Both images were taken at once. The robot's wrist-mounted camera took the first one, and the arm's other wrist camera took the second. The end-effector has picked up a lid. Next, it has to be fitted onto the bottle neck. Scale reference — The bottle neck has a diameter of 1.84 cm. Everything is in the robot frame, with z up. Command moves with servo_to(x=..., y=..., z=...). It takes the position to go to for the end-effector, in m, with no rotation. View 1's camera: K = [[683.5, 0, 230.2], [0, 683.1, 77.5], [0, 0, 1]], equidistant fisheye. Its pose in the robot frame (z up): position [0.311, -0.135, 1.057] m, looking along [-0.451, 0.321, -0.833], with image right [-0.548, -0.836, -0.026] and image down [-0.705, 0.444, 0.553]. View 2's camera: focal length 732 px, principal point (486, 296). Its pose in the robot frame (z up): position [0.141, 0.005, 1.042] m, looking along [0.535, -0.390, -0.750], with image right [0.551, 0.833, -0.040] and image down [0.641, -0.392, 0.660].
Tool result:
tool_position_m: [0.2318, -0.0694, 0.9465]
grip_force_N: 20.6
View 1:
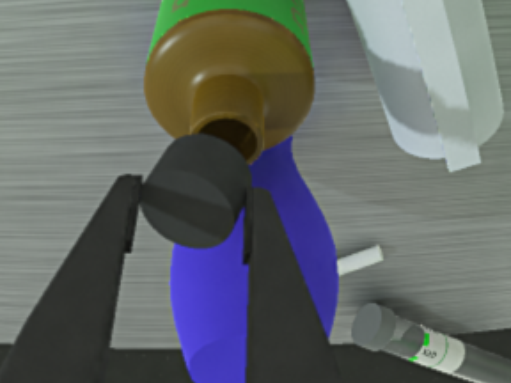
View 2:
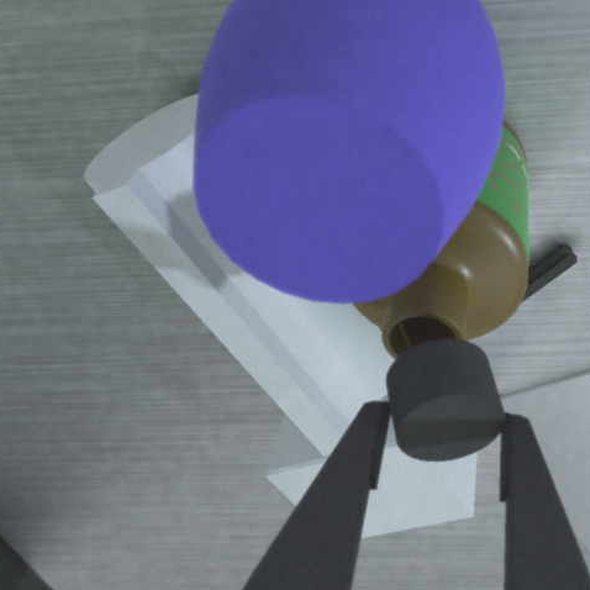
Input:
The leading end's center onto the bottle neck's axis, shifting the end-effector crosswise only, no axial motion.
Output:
servo_to(x=0.2302, y=-0.0734, z=0.9465)
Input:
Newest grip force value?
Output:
20.6 N
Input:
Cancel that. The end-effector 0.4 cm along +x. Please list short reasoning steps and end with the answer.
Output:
Now at [0.2318, -0.0694, 0.9465]
Move by [0.0040, 0.0000, 0.0000]
x: 0.2318 + 0.0040 = 0.2358
y: -0.0694 + 0.0000 = -0.0694
z: 0.9465 + 0.0000 = 0.9465
Answer: servo_to(x=0.2358, y=-0.0694, z=0.9465)
